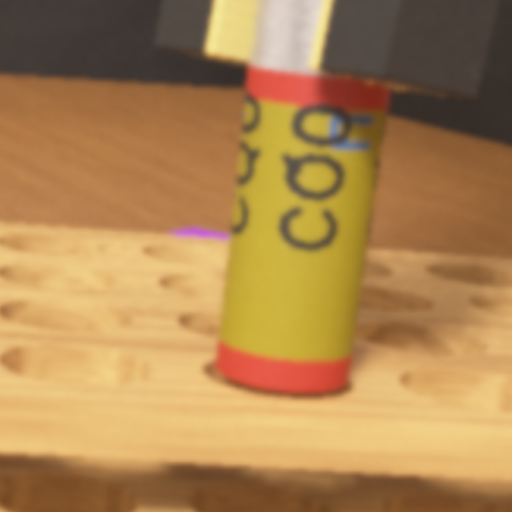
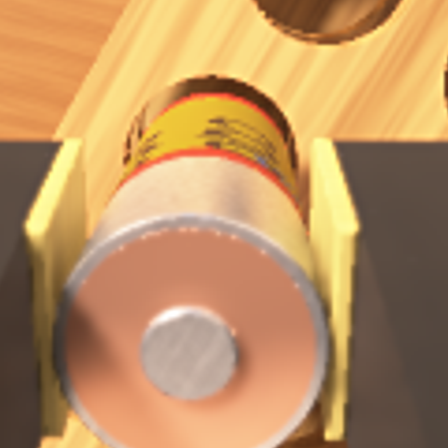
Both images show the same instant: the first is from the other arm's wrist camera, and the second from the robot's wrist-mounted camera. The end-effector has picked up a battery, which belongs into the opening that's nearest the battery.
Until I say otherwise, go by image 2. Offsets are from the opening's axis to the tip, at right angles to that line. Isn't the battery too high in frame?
No

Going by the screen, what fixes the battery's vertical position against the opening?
Bring it higher
